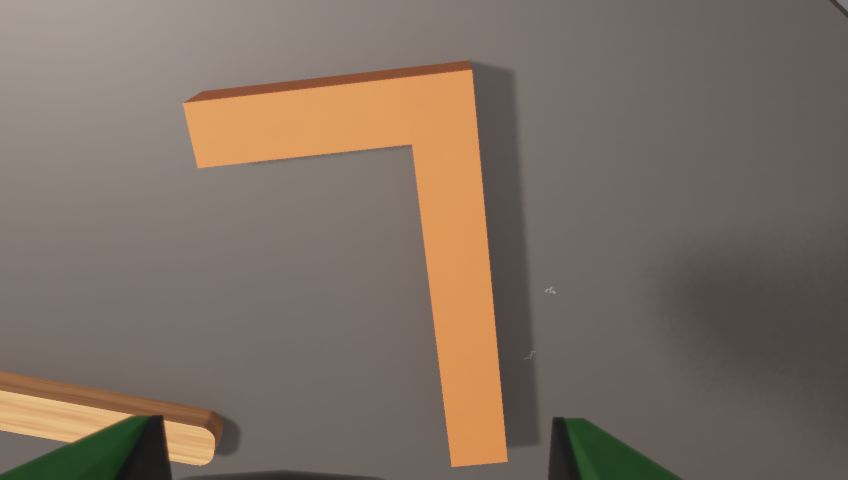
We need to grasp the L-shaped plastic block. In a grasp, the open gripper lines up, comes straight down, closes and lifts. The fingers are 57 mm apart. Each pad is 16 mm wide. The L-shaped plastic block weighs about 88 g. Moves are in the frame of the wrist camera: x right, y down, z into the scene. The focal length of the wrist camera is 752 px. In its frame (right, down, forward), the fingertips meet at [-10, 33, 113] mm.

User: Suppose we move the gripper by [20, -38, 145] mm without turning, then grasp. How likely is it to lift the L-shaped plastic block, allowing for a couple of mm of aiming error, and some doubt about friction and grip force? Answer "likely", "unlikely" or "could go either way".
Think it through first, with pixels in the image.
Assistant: Open fingertips: [371, 225] and [537, 226]
Their height above the table: 13 mm
Way in: clear.
The fingers overlap it by 9 mm from their tips.
Width at the pads: 22 mm
Once gripped, the pads press on it head-on.
Weight: about 88 g
Center of mass: [411, 227], 15 mm horizontally from the middle of where it's gripped
The pads can hold that.
Answer: likely

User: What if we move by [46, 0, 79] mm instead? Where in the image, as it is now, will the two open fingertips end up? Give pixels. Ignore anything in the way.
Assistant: [452, 368] and [675, 370]

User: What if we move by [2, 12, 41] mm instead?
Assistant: [248, 459] and [526, 460]

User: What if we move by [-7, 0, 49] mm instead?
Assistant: [214, 393] and [478, 394]

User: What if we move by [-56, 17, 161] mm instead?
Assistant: [166, 376] and [322, 377]
